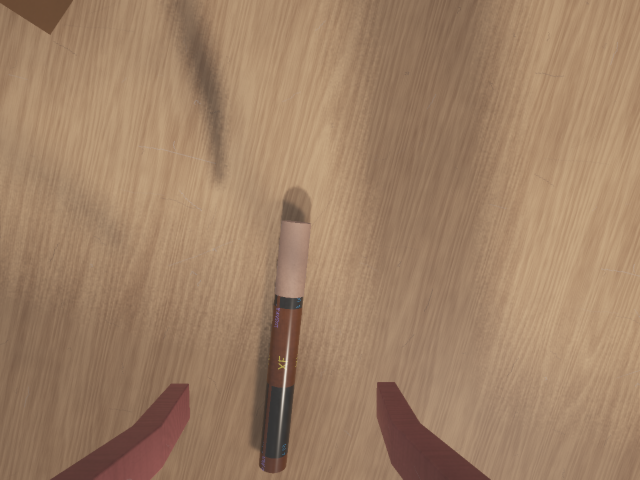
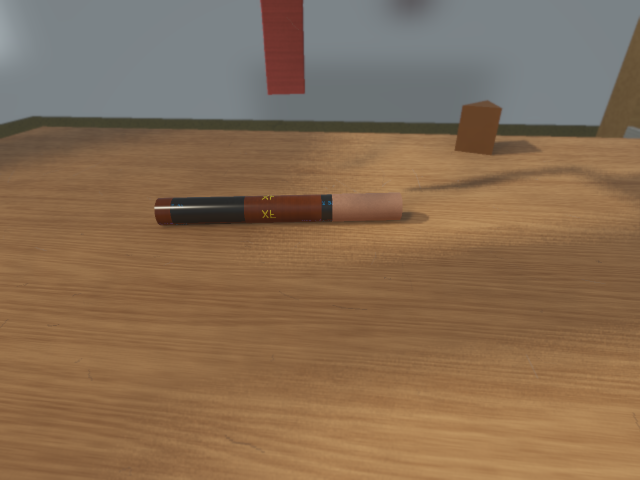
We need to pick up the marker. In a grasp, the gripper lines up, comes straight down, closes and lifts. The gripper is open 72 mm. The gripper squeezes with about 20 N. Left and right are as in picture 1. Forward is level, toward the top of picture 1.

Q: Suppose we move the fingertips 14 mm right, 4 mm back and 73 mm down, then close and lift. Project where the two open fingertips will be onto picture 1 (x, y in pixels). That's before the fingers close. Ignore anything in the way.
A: (252, 343) and (379, 342)

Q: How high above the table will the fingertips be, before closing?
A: 5 mm

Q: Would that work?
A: Yes.

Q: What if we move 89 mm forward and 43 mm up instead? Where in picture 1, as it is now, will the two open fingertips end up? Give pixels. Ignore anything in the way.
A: (127, 150) and (408, 152)

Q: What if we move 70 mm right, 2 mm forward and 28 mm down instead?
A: (361, 364) and (517, 363)
